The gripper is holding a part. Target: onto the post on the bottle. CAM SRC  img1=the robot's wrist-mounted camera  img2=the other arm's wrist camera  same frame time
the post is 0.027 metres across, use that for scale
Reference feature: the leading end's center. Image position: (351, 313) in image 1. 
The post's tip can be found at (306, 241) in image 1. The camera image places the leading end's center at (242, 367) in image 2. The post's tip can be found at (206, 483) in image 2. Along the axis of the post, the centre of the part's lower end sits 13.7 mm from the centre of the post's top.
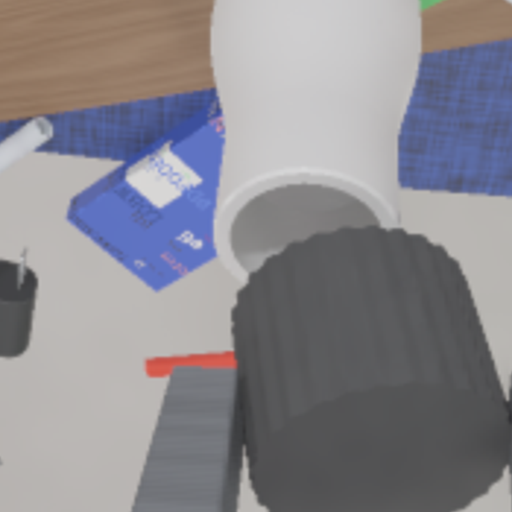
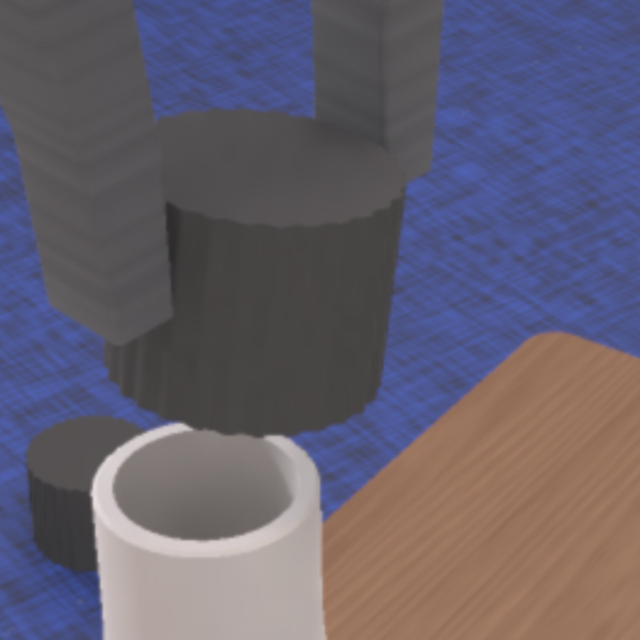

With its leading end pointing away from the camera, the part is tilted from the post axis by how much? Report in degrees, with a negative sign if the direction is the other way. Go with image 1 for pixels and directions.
0

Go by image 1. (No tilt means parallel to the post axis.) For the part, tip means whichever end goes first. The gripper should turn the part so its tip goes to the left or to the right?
So the tip goes to the right.

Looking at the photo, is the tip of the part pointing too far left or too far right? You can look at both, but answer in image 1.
It's pointing too far left.

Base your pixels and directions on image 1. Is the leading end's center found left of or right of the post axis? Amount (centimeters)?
0.6 cm right

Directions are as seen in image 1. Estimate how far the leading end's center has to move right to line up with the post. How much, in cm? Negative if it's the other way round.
-0.6
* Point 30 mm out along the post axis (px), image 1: (300, 406)
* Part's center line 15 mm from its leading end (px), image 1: (370, 399)
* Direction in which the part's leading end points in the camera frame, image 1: [-0.19, -0.53, 0.83]
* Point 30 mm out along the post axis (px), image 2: (194, 267)
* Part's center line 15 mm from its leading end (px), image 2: (253, 251)
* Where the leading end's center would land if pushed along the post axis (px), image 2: (246, 461)
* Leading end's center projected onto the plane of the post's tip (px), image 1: (350, 243)

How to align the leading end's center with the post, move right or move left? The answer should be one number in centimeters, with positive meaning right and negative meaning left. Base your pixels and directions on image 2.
-0.5

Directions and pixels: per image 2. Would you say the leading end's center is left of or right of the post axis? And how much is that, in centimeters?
0.5 cm right

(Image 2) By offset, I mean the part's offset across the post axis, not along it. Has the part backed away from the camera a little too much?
Yes
